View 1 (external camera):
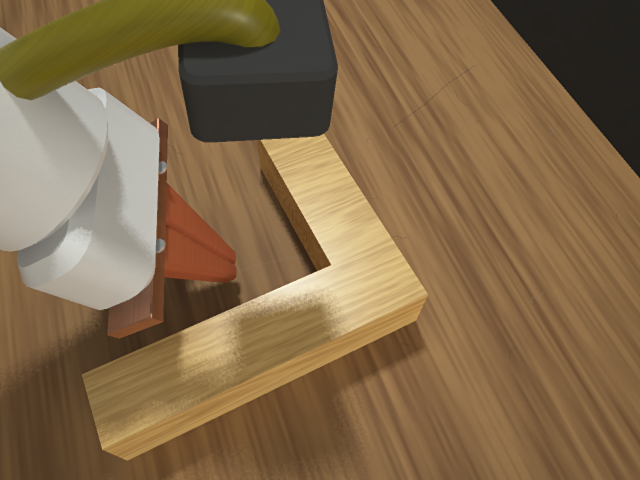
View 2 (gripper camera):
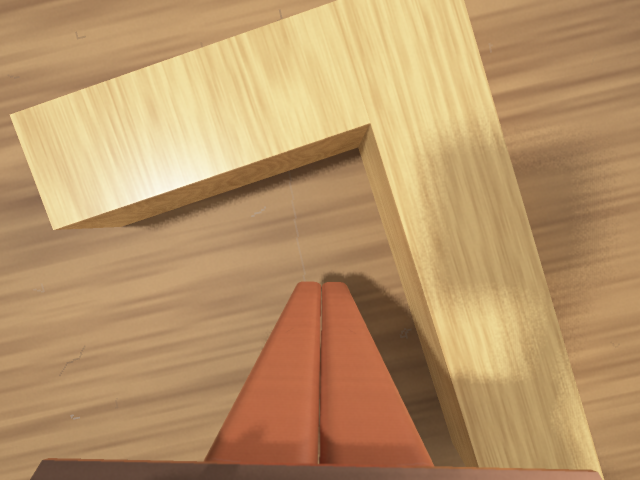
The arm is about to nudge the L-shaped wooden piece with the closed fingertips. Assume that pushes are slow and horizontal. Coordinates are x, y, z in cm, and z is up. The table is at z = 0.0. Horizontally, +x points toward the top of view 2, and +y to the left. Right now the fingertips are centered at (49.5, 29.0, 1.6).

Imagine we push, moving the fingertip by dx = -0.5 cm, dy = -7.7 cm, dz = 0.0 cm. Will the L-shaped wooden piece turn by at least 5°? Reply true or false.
true
